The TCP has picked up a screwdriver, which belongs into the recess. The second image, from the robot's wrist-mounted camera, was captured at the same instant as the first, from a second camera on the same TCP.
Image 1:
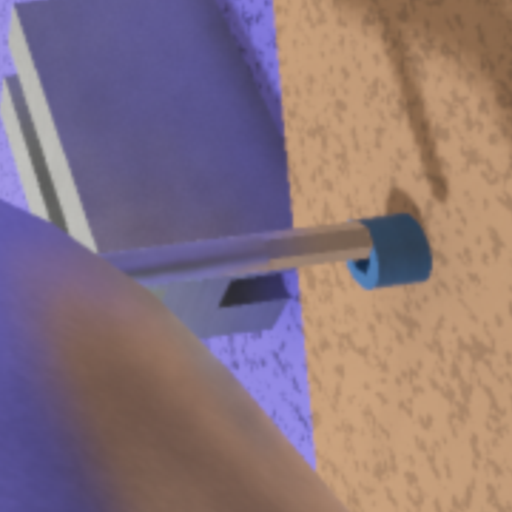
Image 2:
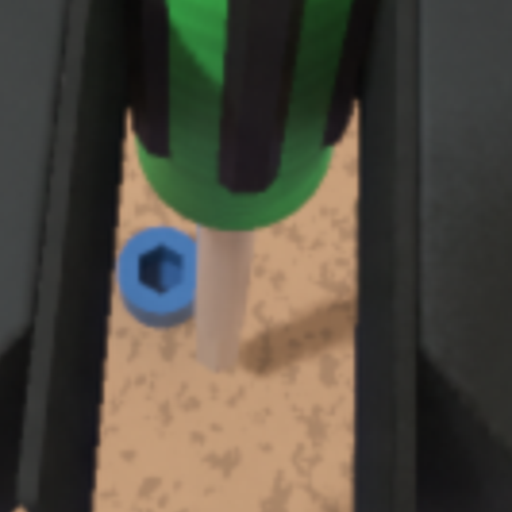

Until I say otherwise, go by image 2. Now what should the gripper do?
Twist the screwdriver 3.0° counterclockwise, as seen from its rear end. Move the screwdriver 5 mm left and 7 mm up in the image. Then guide it straight in.
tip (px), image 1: x=364, y=239
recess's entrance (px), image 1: x=359, y=254
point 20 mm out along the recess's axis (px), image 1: x=167, y=281
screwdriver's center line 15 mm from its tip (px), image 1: x=209, y=258
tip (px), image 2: x=217, y=350
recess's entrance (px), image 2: x=161, y=269
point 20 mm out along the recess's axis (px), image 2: x=158, y=194
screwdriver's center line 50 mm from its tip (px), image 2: x=236, y=105
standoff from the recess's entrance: 3 mm
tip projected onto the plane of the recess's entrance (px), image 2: x=216, y=358
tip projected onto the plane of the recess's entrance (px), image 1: x=394, y=234
